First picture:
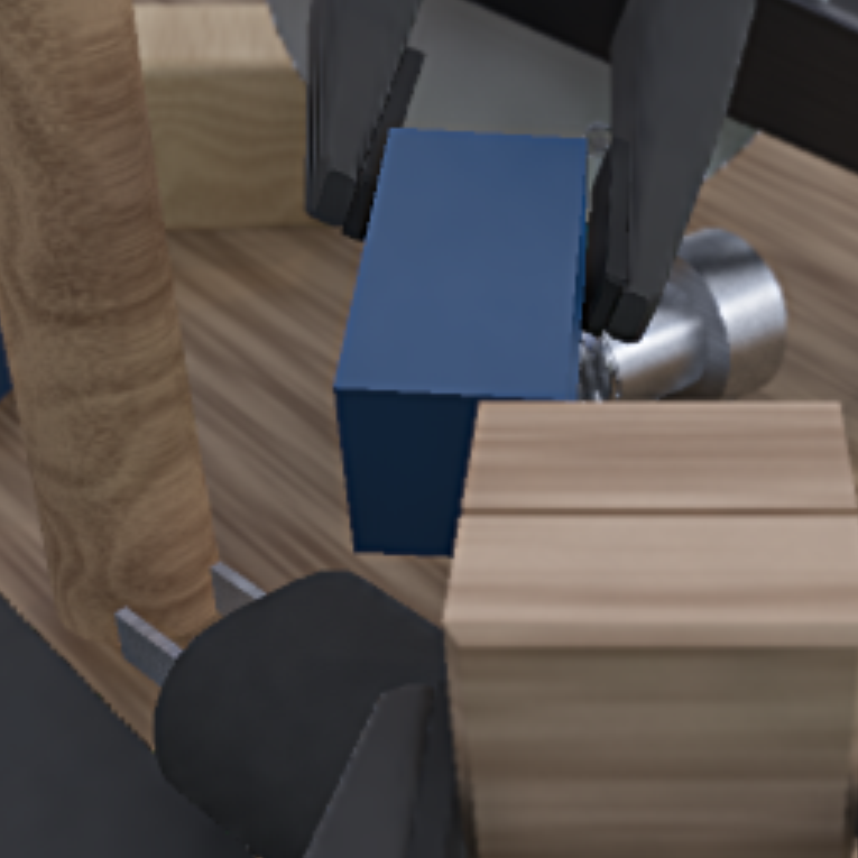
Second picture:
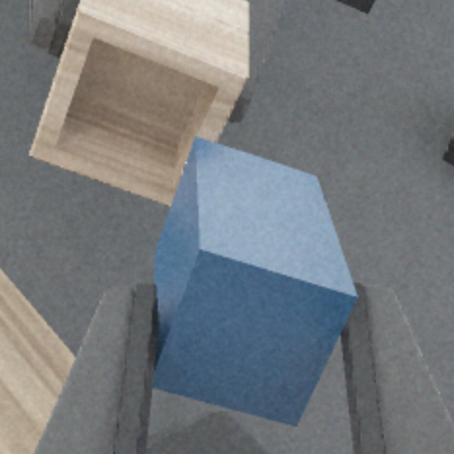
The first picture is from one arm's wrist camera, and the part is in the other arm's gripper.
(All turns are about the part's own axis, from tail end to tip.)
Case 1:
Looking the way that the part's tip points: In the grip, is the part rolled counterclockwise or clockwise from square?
Clockwise
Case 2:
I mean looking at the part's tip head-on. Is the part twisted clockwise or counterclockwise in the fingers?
Counterclockwise
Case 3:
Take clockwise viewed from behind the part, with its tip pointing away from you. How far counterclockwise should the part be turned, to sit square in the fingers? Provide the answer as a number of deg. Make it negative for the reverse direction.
+20
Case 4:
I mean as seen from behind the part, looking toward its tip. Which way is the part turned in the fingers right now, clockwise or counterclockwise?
Clockwise
